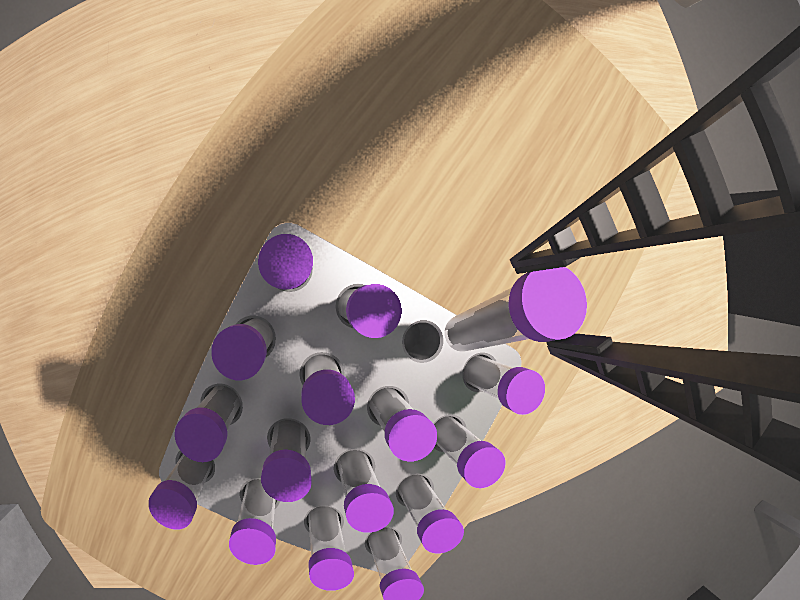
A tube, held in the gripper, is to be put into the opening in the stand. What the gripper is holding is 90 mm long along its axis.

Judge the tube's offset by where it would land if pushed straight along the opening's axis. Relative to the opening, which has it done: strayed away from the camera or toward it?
away
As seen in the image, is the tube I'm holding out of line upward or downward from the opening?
upward
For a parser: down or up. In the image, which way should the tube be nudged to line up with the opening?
down
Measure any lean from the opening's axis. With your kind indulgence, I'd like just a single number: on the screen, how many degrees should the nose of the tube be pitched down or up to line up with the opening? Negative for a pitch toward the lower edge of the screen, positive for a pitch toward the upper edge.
+9°
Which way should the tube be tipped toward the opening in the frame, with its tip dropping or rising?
rising
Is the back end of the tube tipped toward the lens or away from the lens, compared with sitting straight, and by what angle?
Toward the lens, 9°
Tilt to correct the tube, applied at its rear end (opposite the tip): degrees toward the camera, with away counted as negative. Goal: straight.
-9°
